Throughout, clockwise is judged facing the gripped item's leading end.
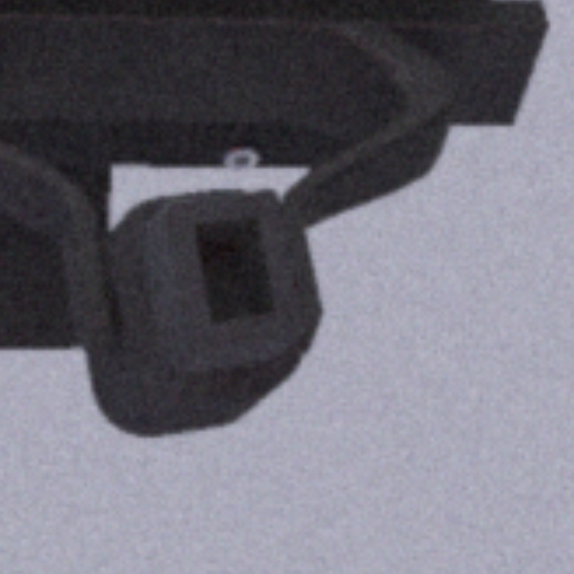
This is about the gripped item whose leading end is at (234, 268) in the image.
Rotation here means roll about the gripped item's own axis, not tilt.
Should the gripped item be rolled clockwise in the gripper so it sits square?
Yes
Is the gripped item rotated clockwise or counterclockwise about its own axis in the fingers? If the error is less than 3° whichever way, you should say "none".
Counterclockwise
